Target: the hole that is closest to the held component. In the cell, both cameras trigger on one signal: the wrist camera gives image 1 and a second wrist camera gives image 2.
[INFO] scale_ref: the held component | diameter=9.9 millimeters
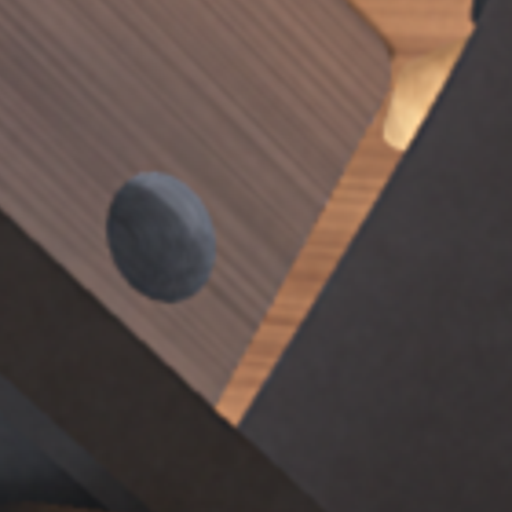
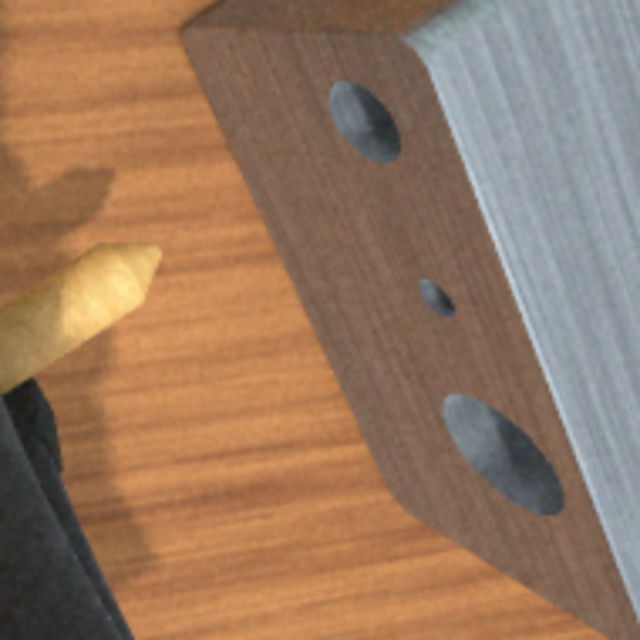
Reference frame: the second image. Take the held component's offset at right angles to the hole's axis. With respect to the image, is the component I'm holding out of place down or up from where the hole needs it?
up
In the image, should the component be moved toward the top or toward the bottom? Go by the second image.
Bottom
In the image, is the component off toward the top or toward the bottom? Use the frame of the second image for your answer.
Top
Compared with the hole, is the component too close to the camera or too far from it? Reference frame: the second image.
Too far
